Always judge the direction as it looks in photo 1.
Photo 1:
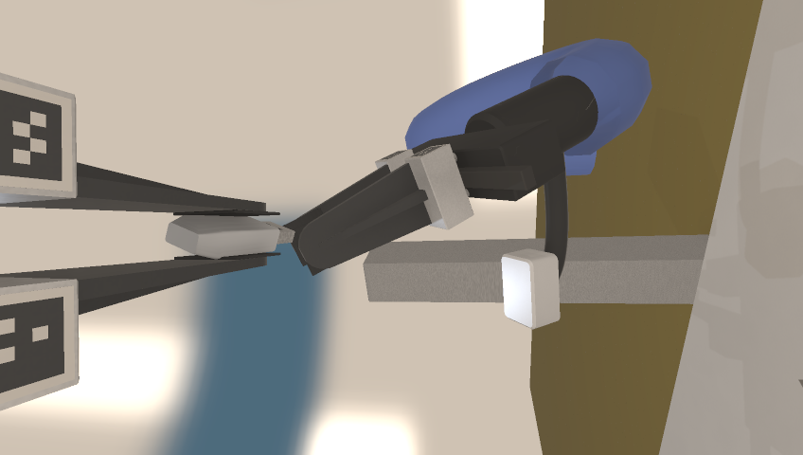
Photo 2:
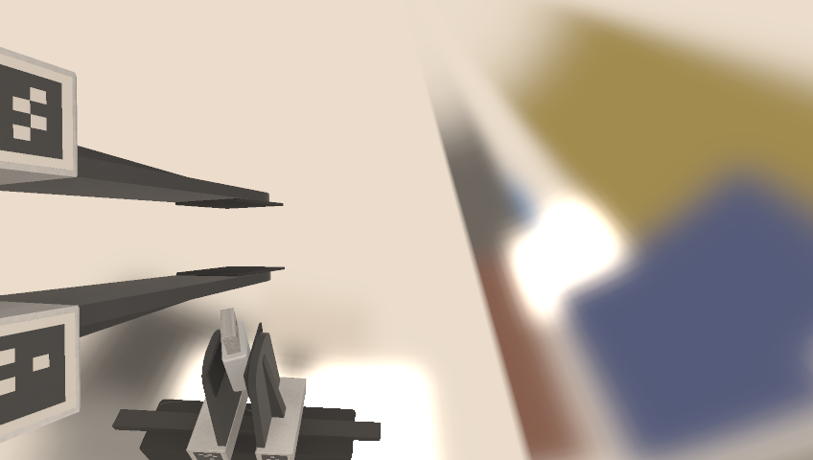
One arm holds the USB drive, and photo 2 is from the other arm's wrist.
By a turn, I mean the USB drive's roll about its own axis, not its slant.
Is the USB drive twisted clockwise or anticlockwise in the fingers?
Clockwise

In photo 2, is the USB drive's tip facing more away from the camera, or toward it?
Toward
